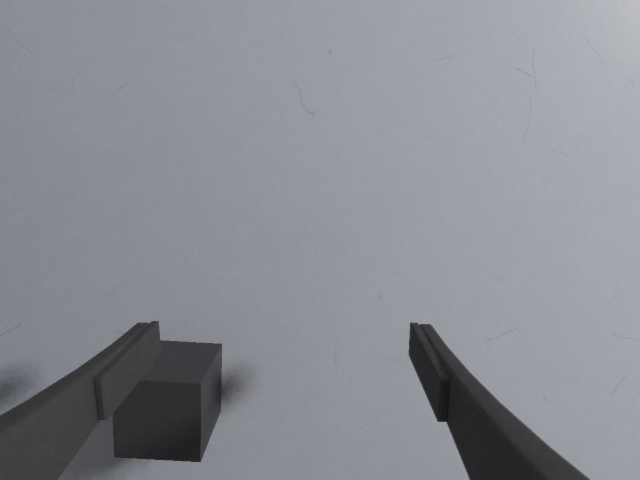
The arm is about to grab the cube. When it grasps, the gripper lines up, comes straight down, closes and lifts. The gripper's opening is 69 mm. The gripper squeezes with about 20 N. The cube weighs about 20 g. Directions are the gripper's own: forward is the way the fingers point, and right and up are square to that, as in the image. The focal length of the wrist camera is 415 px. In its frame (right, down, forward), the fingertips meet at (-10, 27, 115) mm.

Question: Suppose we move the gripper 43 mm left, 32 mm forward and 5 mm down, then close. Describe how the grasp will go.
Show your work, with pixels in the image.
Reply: Open fingertips: (77, 310) and (270, 311)
Their height above the table: 7 mm
Way in: clear.
Between the pads: nothing. They close 9 mm to the side of it.
Answer: The fingers miss it, and close on air.
